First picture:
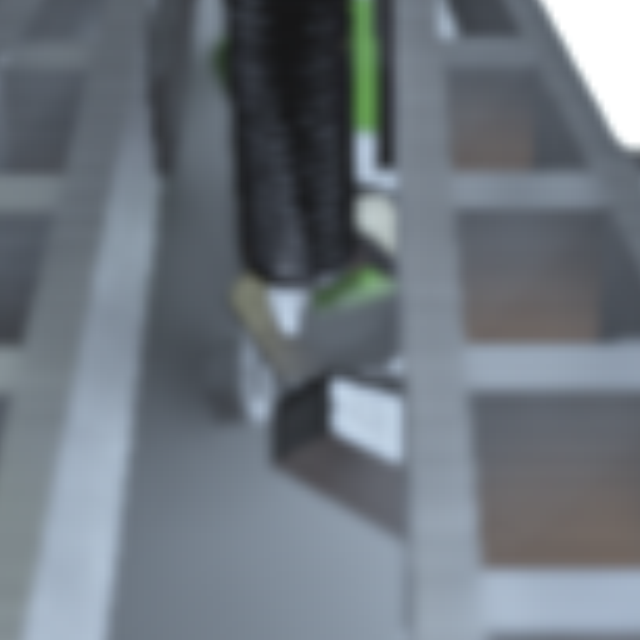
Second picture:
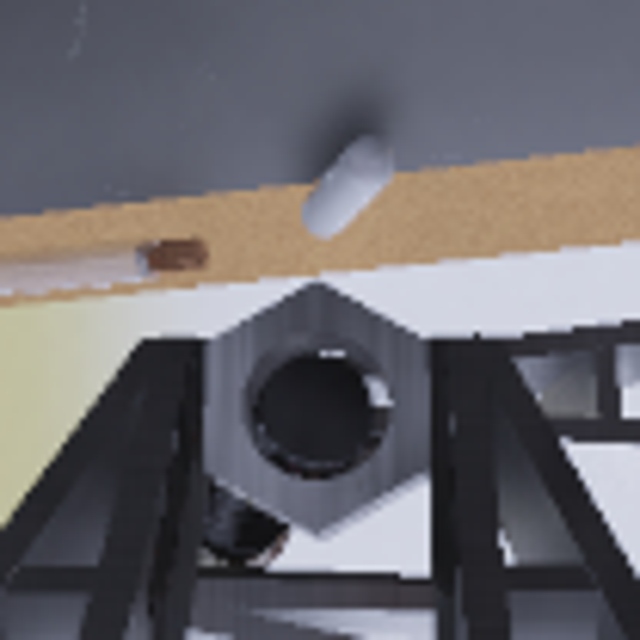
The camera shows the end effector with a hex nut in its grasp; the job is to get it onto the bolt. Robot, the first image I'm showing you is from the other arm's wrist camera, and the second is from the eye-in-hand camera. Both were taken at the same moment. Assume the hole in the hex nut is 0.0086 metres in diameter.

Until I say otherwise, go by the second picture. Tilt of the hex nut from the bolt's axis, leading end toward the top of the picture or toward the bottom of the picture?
up

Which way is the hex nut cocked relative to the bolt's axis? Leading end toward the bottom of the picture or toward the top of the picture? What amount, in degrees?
up, 11°

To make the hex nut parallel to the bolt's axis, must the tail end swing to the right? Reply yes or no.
yes

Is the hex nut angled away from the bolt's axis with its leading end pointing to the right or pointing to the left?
right

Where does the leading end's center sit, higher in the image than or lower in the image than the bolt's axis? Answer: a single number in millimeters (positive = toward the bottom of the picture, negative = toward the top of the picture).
2.3
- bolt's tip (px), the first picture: (298, 250)
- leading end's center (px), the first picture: (334, 285)
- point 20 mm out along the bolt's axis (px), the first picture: (307, 460)
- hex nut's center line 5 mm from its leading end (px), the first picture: (349, 319)
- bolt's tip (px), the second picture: (318, 408)
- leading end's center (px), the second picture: (322, 421)
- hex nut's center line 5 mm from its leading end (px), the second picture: (318, 409)
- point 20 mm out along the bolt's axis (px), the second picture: (415, 290)
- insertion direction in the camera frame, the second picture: [-0.30, 0.33, 0.89]
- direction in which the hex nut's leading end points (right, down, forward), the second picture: [0.00, 0.17, 0.99]
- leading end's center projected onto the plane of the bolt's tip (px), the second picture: (305, 441)
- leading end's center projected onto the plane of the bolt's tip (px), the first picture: (333, 240)

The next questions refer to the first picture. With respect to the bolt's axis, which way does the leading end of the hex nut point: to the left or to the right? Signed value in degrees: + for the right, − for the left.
-11

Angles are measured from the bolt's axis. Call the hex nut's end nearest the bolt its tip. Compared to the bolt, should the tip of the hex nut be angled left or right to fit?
Right.
